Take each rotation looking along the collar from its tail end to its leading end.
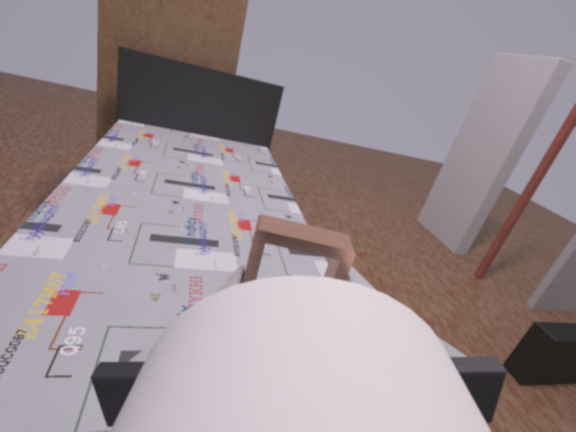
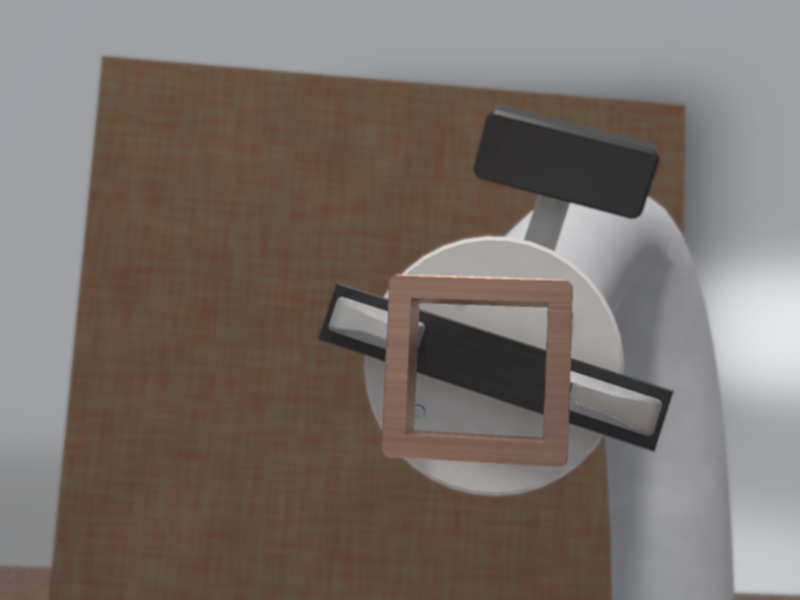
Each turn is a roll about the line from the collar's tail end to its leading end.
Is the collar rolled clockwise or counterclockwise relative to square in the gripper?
clockwise

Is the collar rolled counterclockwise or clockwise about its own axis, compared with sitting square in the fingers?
clockwise
